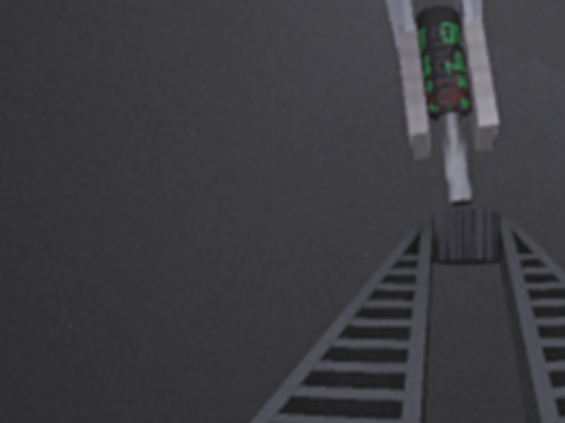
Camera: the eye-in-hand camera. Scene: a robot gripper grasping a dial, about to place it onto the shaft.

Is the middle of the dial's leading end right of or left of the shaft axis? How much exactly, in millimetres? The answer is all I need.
right, 0.6 mm
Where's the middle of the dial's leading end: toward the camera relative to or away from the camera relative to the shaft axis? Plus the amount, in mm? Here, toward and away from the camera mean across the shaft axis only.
Unclear from this view: probably between 5.0 mm toward and 10.0 mm away. I'd look again from closer, or from another side.
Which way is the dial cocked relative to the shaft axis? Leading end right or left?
right
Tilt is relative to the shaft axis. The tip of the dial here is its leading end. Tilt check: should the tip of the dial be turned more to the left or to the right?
left
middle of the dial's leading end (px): [466, 214]
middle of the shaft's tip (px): [462, 204]
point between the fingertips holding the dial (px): [465, 238]
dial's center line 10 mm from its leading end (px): [466, 249]
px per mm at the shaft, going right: 3.5
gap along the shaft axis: 2.8 mm
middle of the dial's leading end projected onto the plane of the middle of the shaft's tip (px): [464, 205]
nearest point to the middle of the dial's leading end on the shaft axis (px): [463, 213]
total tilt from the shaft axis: 7°
